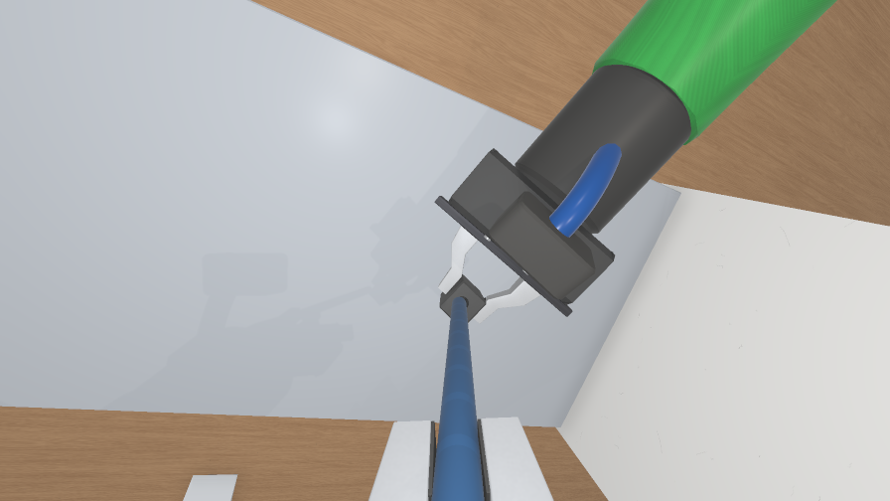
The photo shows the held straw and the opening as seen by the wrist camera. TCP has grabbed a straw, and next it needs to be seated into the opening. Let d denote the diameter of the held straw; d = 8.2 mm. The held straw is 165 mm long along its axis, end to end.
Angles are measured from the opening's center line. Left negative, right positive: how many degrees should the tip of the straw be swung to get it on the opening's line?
-2°

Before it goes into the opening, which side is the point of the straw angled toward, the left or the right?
It's angled toward the right.

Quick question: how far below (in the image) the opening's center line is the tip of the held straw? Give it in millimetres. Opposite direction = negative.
-5.7

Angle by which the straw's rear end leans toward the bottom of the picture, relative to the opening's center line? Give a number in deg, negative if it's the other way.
0

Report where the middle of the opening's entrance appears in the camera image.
(461, 303)

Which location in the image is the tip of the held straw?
(459, 304)

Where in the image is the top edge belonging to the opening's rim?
(462, 296)

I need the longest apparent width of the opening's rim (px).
14

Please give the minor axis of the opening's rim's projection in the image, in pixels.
14

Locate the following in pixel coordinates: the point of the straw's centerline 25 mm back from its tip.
(459, 314)

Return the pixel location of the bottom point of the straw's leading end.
(459, 311)

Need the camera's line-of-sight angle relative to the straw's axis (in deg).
12

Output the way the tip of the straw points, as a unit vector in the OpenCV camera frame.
[0.04, -0.06, 1.00]

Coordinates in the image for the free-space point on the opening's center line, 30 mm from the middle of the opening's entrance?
(464, 313)

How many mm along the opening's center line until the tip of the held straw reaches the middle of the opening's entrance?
Unclear when looking along the axis: probably 10 to 34 mm. A look from the side would settle it.

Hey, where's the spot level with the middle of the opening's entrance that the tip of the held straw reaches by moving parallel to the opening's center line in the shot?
(457, 294)

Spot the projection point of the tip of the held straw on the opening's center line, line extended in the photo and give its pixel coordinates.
(464, 313)
